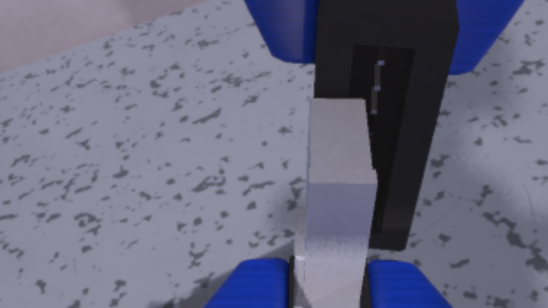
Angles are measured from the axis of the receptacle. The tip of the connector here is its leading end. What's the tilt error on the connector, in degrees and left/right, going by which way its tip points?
5.0° left
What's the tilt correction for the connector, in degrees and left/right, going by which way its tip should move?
5.0° right
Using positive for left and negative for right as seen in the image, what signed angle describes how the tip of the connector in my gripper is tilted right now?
5.0°
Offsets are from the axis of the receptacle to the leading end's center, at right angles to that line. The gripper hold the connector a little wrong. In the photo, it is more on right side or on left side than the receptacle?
Left side
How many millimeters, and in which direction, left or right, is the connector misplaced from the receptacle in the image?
5.2 mm, left
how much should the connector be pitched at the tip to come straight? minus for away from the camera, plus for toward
+2.6°
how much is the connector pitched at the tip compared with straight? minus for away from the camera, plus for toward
-2.6°
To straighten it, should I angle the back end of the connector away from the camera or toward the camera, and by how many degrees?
Away from the camera, 2.6 degrees
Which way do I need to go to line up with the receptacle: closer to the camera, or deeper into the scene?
Closer to the camera.
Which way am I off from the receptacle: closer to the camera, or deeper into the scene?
Deeper into the scene.
